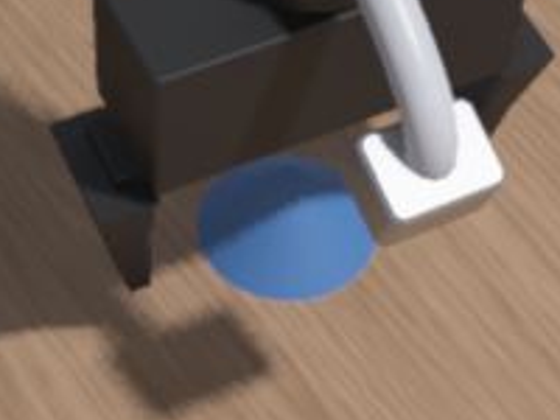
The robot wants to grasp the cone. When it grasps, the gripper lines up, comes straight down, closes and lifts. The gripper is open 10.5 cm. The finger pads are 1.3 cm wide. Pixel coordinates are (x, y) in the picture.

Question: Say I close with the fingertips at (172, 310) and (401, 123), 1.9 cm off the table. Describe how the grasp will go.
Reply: It slips out of the fingers as they lift.
